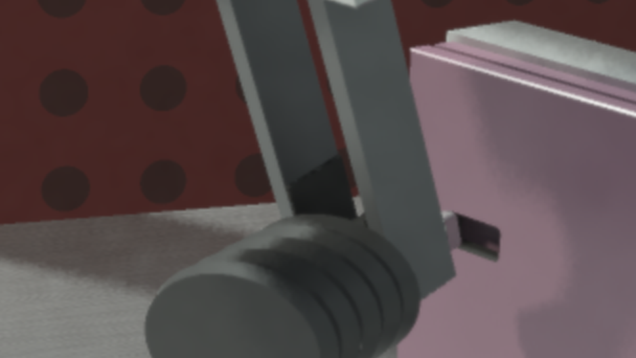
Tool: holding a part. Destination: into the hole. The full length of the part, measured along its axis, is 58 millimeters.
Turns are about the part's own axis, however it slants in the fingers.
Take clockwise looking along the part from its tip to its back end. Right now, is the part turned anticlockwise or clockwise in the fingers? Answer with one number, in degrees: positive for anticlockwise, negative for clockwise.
-11
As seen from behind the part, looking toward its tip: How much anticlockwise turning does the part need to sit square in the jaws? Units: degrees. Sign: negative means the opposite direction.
-11
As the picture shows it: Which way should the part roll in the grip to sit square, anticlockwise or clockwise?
clockwise
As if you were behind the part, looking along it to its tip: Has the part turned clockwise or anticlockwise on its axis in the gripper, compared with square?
anticlockwise
